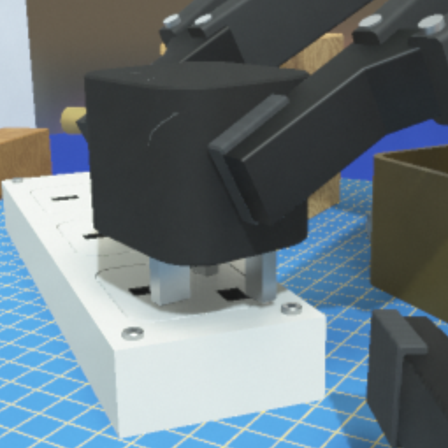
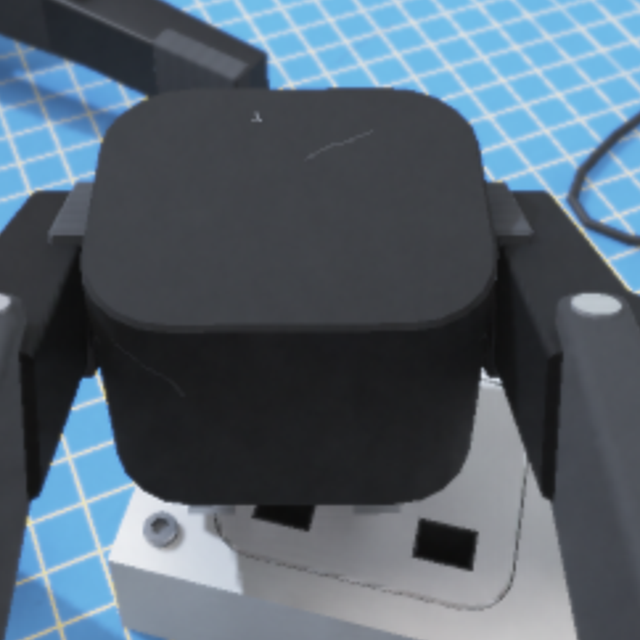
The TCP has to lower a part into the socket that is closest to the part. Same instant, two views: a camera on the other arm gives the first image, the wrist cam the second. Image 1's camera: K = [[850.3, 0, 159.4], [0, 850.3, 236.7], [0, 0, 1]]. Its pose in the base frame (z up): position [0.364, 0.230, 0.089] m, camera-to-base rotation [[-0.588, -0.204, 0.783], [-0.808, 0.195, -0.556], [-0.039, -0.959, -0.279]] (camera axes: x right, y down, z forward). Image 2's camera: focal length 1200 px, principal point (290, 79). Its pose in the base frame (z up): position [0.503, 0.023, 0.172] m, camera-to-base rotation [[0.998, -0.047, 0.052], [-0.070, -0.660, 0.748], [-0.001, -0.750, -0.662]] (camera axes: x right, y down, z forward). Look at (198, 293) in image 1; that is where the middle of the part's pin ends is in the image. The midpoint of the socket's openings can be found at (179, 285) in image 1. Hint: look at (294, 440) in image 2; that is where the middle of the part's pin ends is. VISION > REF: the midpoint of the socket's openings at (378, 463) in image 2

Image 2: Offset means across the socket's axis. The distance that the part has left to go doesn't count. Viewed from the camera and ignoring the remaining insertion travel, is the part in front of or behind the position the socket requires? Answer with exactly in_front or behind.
behind
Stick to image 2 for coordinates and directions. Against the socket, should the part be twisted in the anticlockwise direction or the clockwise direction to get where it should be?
clockwise
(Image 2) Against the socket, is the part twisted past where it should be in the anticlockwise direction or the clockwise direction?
anticlockwise
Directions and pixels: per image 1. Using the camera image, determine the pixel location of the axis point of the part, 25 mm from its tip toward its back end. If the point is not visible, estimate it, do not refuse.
(195, 188)
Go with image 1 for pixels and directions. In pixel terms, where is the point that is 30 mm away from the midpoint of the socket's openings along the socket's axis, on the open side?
(175, 164)
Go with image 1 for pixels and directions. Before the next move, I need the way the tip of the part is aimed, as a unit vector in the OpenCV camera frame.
[0.04, 0.96, 0.29]
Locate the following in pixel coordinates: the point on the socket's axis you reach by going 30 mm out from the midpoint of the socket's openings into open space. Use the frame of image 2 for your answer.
(389, 333)
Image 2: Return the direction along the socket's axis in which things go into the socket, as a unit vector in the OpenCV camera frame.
[0.00, 0.75, 0.66]
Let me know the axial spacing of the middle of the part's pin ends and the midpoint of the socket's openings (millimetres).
2
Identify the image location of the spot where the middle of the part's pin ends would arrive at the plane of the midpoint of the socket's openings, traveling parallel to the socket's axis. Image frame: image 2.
(294, 447)
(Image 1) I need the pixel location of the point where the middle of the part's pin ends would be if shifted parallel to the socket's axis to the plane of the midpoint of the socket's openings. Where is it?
(198, 301)
